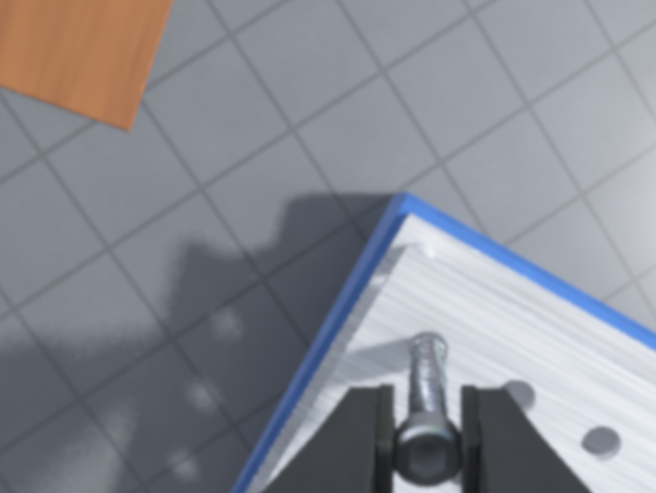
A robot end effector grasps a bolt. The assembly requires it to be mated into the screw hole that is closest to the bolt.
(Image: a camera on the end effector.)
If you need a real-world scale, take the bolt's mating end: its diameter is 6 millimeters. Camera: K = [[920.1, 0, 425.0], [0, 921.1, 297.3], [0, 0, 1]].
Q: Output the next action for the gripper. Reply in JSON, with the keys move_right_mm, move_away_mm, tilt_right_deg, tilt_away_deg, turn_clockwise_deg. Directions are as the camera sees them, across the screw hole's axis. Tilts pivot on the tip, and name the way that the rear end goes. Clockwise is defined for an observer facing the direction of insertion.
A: {"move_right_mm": -0.1, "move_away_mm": 0.1, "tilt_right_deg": 0, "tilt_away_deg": 0, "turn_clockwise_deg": 0}
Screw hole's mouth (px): (427, 350)
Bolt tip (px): (427, 353)
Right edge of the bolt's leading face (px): (445, 353)
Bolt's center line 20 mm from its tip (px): (427, 405)
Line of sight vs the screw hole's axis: 22°
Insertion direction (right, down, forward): [0.00, -0.32, 0.95]
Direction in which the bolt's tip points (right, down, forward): [0.00, -0.32, 0.95]
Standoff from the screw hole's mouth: 2 mm
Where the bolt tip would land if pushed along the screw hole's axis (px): (428, 349)
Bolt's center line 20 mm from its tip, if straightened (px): (427, 405)
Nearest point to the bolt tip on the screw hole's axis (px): (427, 354)
